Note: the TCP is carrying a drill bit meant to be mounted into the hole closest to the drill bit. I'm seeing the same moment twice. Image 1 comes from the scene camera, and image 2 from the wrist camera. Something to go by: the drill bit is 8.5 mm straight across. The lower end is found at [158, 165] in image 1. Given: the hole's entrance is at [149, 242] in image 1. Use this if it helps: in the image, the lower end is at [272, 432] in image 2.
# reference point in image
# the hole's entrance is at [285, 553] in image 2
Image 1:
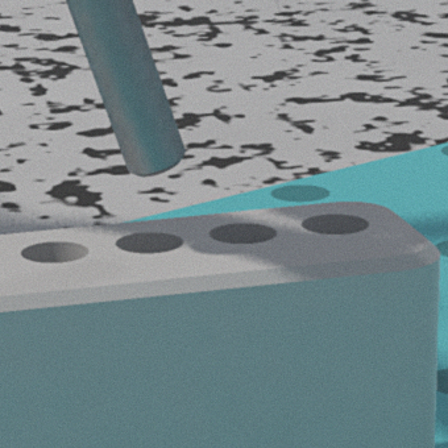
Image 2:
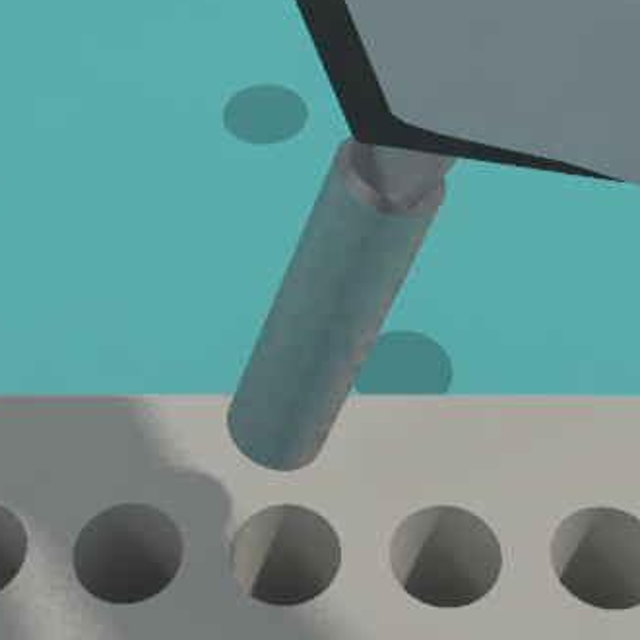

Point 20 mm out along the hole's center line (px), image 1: [146, 106]
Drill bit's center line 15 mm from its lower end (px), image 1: [123, 68]
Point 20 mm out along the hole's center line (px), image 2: [273, 414]
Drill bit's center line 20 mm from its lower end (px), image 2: [342, 279]
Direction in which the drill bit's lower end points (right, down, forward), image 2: [-0.26, 0.76, 0.59]
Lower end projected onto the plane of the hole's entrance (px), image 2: [280, 516]
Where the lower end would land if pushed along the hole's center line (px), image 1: [159, 249]

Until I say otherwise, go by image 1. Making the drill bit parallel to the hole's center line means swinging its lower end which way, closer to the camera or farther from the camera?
Closer

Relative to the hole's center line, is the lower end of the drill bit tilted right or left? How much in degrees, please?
17° right

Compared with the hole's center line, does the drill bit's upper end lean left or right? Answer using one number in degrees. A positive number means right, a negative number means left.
-17

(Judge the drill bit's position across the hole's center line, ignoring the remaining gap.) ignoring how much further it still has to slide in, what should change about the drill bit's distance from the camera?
make it farther

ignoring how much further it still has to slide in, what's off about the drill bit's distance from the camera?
it's too close

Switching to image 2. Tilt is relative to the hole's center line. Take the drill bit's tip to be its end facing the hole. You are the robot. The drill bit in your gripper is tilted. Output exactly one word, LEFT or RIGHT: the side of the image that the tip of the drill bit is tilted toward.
LEFT

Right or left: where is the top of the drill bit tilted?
right
